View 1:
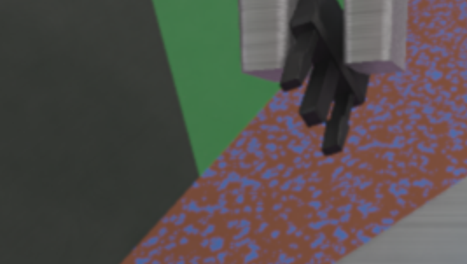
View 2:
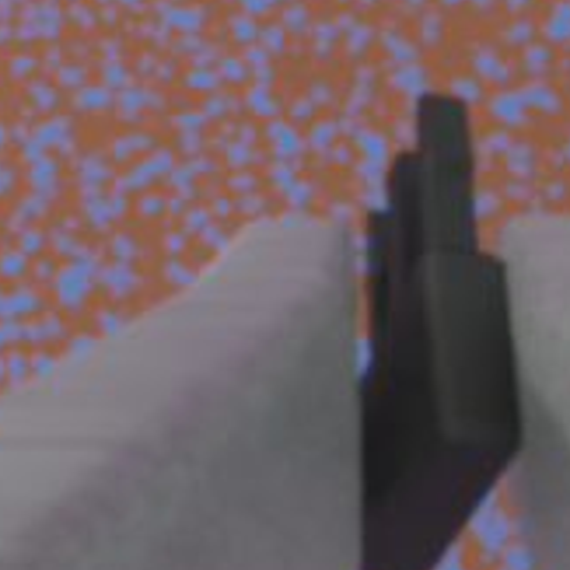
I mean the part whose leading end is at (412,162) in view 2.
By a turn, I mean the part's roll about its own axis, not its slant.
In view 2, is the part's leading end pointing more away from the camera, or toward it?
Away
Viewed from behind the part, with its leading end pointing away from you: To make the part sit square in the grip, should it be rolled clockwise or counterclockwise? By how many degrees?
16° counterclockwise
